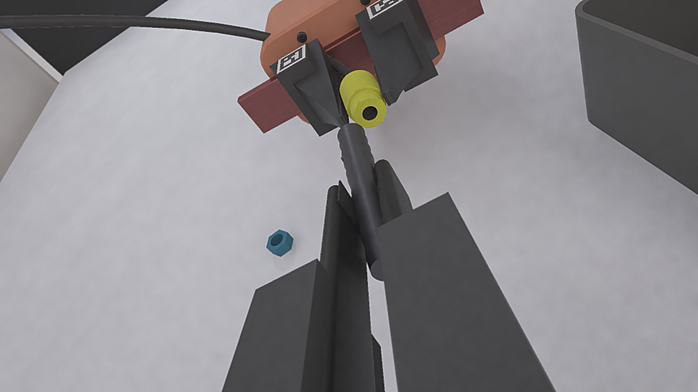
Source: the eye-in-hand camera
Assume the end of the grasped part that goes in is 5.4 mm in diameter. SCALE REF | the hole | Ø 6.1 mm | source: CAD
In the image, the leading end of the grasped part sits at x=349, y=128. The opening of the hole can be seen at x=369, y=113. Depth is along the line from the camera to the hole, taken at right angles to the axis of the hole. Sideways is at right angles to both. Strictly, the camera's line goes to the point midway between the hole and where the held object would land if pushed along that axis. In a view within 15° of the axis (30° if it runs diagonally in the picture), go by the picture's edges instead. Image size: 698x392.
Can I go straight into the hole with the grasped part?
No. Move the grasped part 9.6 mm right and 1.3 mm towards the camera. Then guide it straight in.
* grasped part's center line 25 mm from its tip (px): x=359, y=163
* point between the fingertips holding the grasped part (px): x=368, y=194
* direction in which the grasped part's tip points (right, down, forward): [-0.13, -0.60, 0.79]
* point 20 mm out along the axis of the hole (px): x=381, y=139
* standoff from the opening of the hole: 2.6 mm
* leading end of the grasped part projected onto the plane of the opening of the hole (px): x=348, y=125
